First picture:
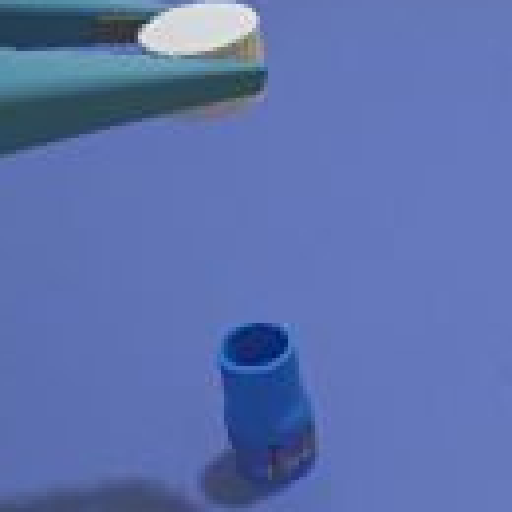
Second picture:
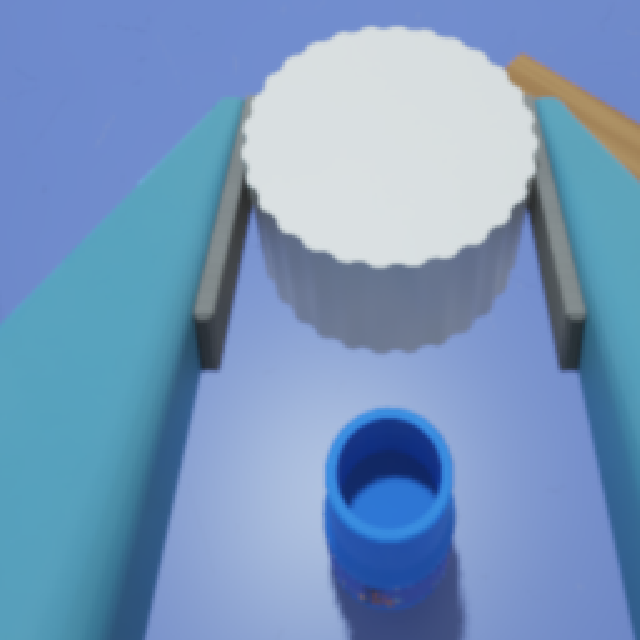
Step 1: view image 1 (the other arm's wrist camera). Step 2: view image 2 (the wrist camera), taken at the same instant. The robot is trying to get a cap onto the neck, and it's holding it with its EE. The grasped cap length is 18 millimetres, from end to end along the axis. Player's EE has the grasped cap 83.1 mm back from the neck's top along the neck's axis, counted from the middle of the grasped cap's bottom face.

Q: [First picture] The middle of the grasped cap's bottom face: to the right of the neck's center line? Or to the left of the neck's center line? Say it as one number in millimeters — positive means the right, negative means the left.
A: -0.1
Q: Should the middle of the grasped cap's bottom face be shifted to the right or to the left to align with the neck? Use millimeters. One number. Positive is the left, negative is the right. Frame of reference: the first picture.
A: -0.1
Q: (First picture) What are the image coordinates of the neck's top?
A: [255, 344]
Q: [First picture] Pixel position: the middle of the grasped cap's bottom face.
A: [209, 92]
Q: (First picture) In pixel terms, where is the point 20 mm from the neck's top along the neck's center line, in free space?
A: [245, 290]
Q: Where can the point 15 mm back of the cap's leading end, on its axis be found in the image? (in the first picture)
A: [199, 38]
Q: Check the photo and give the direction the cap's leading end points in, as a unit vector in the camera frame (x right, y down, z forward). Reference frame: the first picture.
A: [0.05, 0.65, 0.76]
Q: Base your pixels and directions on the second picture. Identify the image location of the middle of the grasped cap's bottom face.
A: [389, 231]
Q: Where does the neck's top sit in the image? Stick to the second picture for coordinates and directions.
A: [389, 470]
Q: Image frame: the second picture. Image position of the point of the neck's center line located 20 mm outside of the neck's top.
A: [389, 431]
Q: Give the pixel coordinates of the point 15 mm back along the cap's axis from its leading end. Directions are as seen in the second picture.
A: [389, 153]
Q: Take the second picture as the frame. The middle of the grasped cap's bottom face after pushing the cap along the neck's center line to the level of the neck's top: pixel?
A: [390, 471]
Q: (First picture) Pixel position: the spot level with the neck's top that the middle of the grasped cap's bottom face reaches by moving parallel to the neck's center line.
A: [254, 345]
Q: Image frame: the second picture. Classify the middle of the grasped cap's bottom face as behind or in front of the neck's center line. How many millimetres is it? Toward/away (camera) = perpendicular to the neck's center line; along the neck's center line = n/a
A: in front, 0.2 mm
